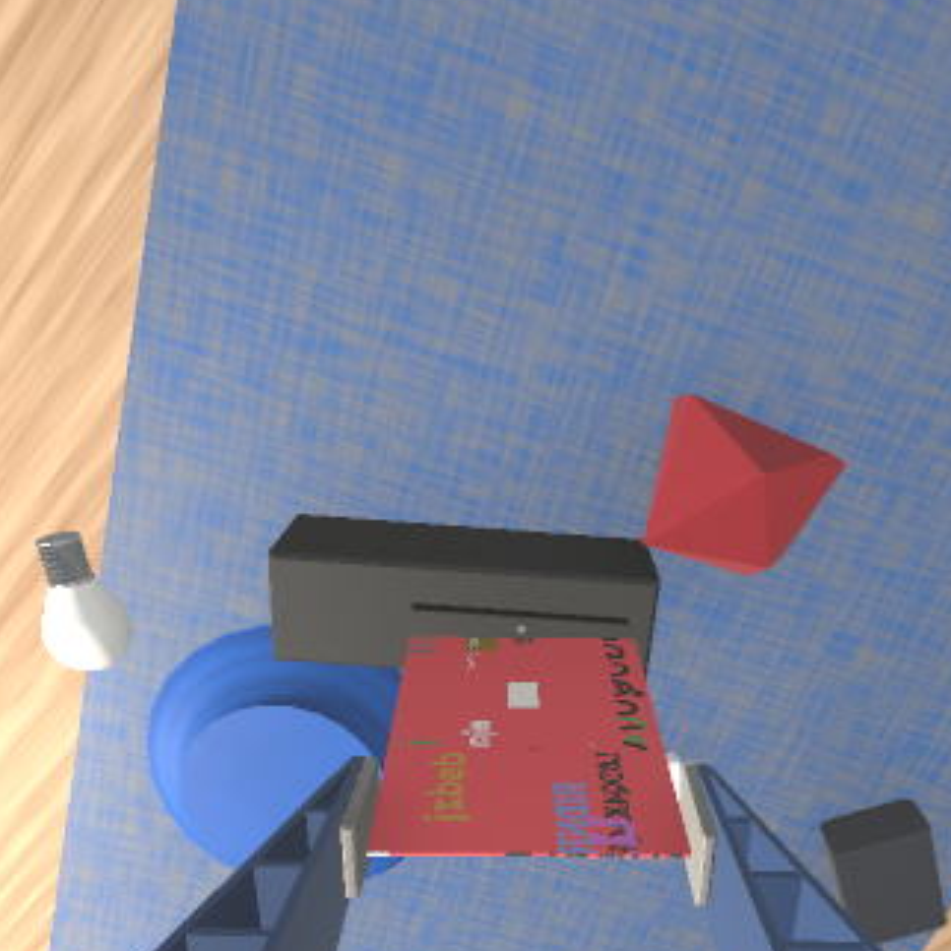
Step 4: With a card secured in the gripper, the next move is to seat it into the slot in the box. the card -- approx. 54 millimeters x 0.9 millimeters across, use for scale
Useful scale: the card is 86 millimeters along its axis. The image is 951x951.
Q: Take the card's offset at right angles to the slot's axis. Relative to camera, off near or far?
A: Far

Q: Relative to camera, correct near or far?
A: Near

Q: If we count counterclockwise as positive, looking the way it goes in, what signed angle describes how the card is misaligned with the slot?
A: 3.2°

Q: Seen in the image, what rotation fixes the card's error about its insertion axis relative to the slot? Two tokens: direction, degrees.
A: clockwise 3.2

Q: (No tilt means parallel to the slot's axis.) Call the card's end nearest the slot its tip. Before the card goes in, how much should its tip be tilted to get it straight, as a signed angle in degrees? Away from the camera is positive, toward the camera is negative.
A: +3.0°
